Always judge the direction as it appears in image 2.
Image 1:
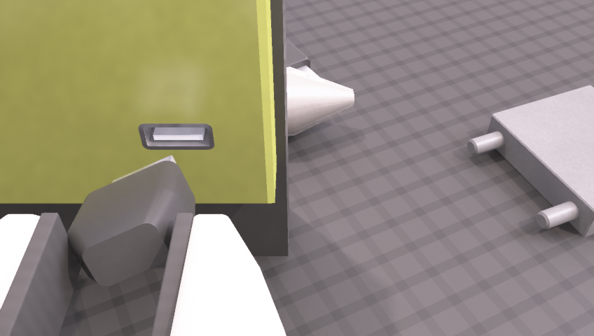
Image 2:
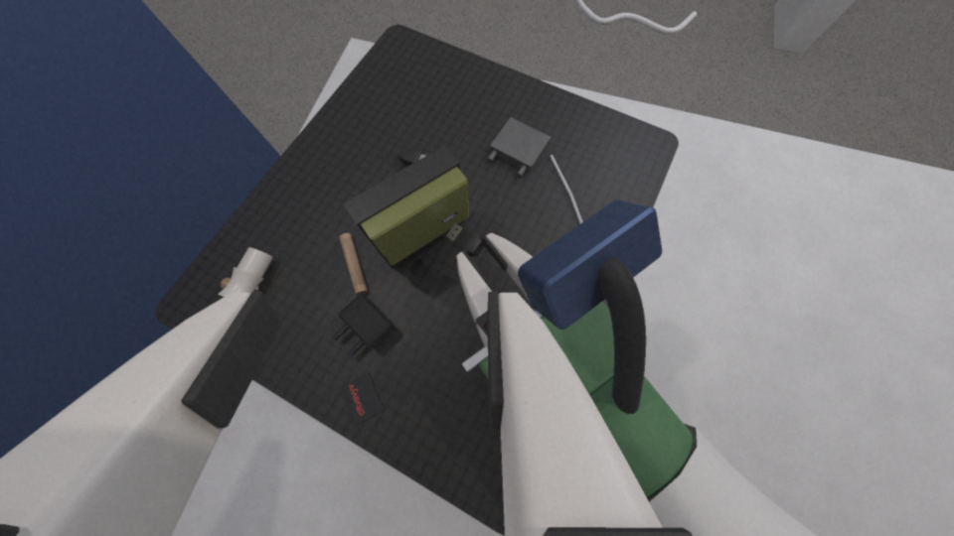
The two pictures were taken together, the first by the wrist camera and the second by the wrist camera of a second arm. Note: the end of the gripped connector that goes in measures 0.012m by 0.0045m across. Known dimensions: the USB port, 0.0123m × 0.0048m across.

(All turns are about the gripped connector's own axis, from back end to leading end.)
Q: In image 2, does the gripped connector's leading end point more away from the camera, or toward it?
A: Away
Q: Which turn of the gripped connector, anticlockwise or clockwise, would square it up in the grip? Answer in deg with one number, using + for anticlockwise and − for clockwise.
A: -22
